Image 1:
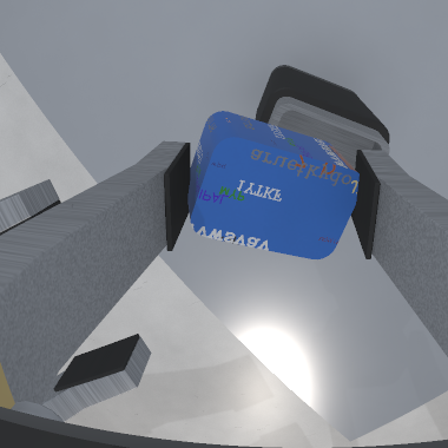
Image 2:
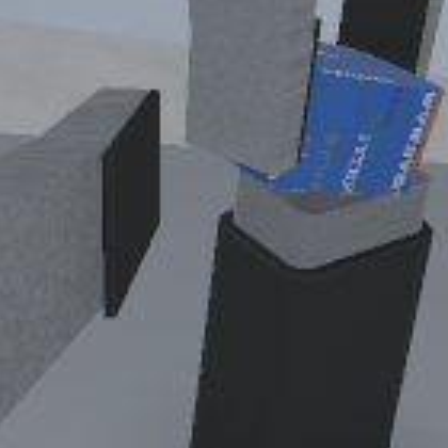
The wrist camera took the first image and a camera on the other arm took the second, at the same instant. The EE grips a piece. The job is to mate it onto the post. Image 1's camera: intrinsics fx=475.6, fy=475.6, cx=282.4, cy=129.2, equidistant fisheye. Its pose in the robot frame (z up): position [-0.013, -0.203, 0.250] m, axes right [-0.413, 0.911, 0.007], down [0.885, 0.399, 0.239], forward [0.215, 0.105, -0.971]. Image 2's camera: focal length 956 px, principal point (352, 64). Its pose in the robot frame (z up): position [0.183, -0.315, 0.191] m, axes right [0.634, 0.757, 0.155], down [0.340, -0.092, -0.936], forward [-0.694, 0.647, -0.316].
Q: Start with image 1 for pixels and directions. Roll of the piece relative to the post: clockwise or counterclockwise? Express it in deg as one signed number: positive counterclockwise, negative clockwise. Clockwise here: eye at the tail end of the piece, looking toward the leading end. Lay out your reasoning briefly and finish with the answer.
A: Across its leading end, its midline runs from (195, 151) to (323, 185)
Matched to the post, that would run from (196, 150) to (322, 186)
So it's rolled about 1° counterclockwise
=> 1
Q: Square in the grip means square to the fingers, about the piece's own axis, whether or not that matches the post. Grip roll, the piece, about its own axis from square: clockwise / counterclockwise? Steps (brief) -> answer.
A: Across its leading end, its midline runs from (195, 151) to (323, 185)
Square in the fingers, that would run from (192, 172) to (328, 166)
So it's rolled about 19° clockwise
=> Clockwise
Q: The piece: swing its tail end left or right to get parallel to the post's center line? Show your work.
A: Leading end at (262, 169)
20 mm back along its center line: (275, 196)
If it were straight, that would be at (259, 191)
The difference has a component of 14.9 px right
At about 3.42 px/mm, that's 14.9 / 3.42 = 4.4 mm
Its tail end leans asin(4.4 / 20) = 13° that way, so its leading end points left
=> Left
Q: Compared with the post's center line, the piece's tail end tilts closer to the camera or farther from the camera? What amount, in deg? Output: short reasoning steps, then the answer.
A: Leading end at (262, 169)
20 mm back along its center line: (275, 196)
If it were straight, that would be at (259, 191)
The difference has a component of 6.6 px farther from the camera
At about 3.18 px/mm, that's 6.6 / 3.18 = 2.1 mm
Its tail end leans asin(2.1 / 20) = 6° that way, so its leading end points closer to the camera
=> 6° farther
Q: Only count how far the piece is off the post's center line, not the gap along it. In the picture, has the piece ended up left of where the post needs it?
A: Yes
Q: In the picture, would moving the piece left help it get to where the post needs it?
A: No
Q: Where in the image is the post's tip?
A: (322, 158)
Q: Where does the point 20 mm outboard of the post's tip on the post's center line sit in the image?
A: (328, 177)
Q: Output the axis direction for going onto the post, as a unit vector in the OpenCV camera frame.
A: [-0.01, -0.24, 0.97]
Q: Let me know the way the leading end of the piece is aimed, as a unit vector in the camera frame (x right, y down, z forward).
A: [-0.23, -0.31, 0.92]
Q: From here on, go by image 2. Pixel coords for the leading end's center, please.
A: (305, 164)
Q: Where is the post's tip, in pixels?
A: (337, 172)
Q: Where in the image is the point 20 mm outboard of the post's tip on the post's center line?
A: (350, 97)
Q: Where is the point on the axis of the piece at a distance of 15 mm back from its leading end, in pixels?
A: (326, 101)
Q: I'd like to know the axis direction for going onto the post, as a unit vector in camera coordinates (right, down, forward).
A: [-0.16, 0.94, 0.32]
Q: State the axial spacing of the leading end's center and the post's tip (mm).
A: 9.8
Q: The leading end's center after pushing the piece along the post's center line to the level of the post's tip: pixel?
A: (299, 203)
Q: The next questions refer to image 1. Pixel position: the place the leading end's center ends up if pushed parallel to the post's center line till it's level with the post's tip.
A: (263, 160)
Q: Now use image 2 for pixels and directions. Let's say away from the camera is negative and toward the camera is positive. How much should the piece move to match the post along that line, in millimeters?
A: -19.4 mm
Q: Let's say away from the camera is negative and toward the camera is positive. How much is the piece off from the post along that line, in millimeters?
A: +19.4 mm
